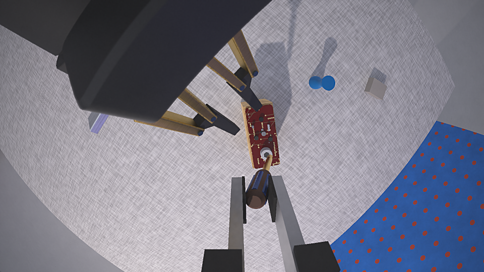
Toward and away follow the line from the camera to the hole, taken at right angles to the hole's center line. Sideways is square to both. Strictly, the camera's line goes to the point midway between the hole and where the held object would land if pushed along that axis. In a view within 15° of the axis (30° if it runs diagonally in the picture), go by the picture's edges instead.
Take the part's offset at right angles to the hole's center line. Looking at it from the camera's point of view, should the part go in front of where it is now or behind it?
behind

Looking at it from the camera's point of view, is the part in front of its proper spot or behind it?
front

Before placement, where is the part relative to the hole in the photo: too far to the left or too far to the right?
It's too far to the right.

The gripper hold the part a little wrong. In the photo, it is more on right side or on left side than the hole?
Right side

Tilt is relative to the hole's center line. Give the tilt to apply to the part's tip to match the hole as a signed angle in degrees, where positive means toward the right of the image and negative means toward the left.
-13°

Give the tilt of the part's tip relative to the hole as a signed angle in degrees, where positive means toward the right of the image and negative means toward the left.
+13°

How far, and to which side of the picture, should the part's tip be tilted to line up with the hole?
13° to the left

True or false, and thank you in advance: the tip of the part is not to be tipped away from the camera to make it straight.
True

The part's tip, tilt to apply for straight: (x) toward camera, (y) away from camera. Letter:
x

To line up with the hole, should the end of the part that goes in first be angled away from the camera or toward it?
toward
